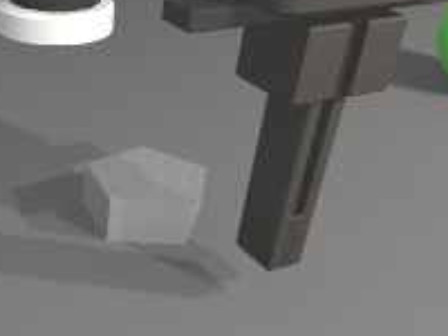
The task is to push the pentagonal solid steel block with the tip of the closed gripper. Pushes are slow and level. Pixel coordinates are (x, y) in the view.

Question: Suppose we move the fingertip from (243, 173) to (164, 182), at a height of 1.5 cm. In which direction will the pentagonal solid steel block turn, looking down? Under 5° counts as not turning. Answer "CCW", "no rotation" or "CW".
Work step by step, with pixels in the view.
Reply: In the view, it goes mostly left.
The center of mass is at (144, 195). Projected to the push's height, it's at (146, 183).
The push's line passes through the center of mass.
Pushing left, through the center of mass, slides it with almost no turn.
Answer: no rotation
